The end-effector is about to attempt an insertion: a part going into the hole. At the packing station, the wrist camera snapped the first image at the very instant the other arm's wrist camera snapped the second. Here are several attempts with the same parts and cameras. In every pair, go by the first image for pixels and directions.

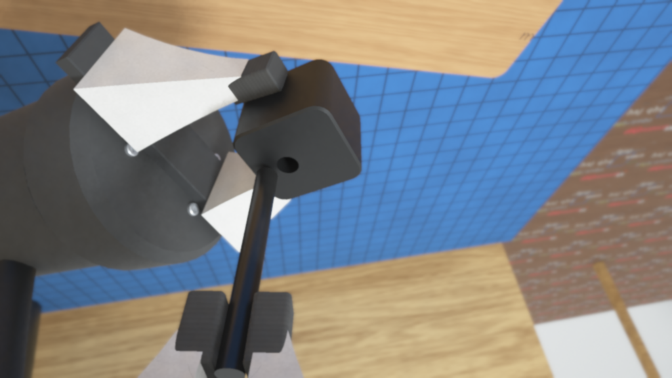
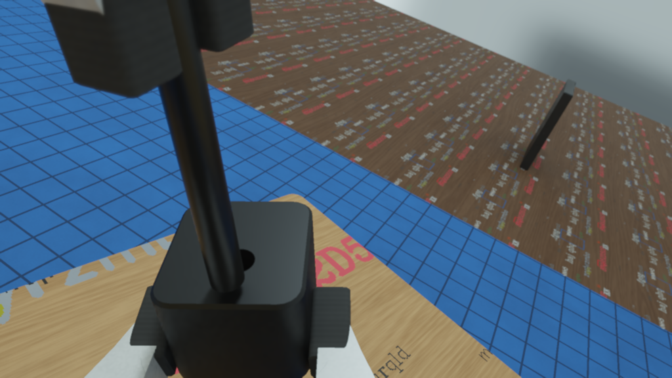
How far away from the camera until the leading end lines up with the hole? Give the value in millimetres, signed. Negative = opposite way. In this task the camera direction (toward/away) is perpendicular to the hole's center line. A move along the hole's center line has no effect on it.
-3.7
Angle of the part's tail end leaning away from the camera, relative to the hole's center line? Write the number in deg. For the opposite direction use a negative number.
0
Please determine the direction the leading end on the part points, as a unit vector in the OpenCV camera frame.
[0.03, -0.72, 0.70]

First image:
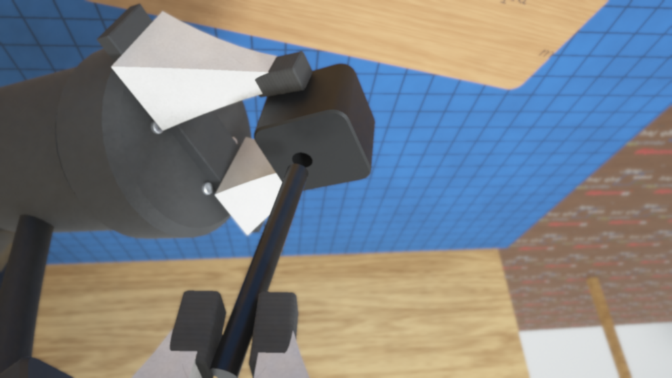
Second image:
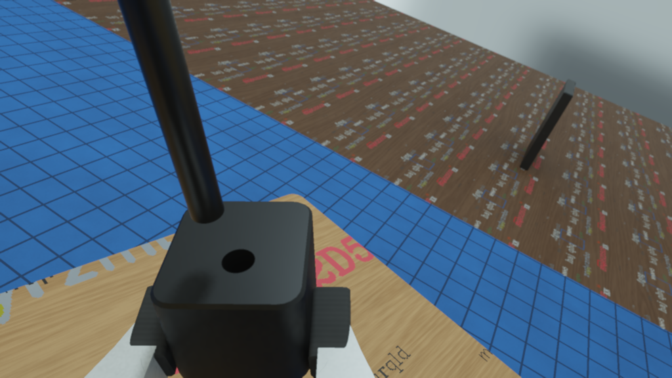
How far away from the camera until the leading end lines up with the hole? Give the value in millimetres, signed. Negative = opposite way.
5.9
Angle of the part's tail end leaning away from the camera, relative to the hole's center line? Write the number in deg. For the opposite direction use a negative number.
3
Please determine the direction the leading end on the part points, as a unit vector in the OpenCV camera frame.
[0.21, -0.74, 0.64]
